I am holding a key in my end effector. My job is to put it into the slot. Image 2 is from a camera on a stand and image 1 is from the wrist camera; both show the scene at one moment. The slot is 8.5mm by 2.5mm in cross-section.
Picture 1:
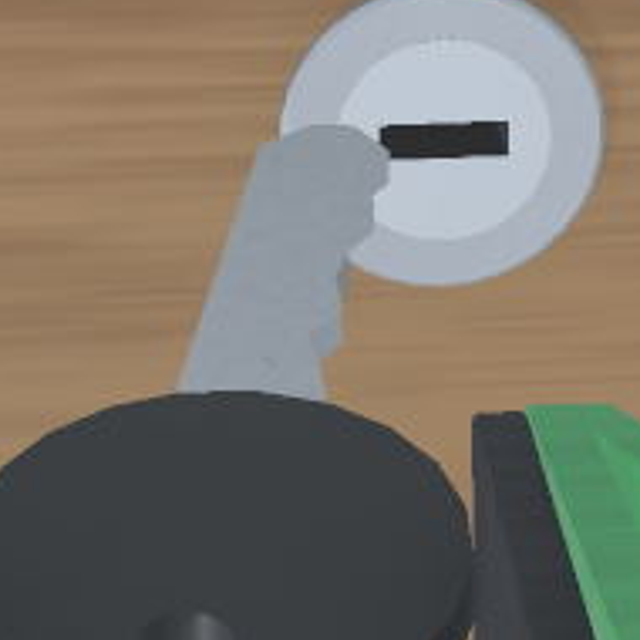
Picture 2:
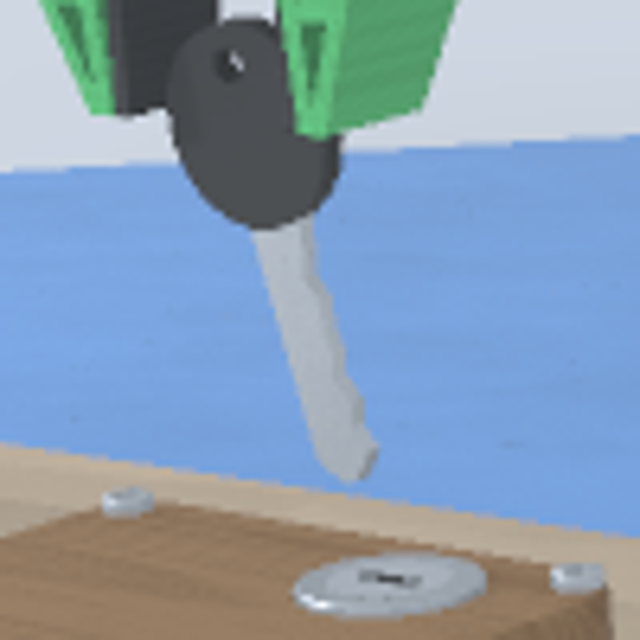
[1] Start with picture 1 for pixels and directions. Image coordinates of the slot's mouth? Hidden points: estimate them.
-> x=443, y=140
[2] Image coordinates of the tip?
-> x=334, y=140
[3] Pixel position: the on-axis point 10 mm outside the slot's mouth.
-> x=463, y=204
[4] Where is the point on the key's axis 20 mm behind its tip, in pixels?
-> x=284, y=318
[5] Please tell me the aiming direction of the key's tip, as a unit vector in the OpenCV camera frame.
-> [0.19, -0.35, 0.92]
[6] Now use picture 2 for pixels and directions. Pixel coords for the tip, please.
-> x=357, y=479
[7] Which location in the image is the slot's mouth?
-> x=389, y=579
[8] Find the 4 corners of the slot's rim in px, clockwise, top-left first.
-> x=353, y=577, x=368, y=571, x=426, y=581, x=411, y=587
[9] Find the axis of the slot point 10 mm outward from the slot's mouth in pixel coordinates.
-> x=383, y=490
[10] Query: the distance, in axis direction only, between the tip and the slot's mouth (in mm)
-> 9.4 mm
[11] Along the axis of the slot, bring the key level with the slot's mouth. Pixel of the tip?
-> x=362, y=560
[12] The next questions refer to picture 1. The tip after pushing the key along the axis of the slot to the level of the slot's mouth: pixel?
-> x=323, y=83
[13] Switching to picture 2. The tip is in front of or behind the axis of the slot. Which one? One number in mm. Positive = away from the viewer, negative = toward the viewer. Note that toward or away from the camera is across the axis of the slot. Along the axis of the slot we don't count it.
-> 8.4
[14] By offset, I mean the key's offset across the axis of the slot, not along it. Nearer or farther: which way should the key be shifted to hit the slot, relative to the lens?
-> Nearer
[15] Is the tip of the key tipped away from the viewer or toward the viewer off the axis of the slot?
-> toward
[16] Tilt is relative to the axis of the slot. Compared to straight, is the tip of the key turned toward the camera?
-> Yes
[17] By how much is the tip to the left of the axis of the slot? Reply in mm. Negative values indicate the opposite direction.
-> 2.8
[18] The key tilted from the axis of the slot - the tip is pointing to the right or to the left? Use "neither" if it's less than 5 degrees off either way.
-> right
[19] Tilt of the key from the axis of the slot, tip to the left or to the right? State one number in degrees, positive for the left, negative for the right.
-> -12
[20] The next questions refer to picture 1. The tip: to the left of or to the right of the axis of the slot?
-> left
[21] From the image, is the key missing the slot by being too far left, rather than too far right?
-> Yes
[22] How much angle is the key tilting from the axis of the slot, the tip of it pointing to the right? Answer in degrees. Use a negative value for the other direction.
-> 13
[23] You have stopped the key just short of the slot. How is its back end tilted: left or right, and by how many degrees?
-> Left, 13°
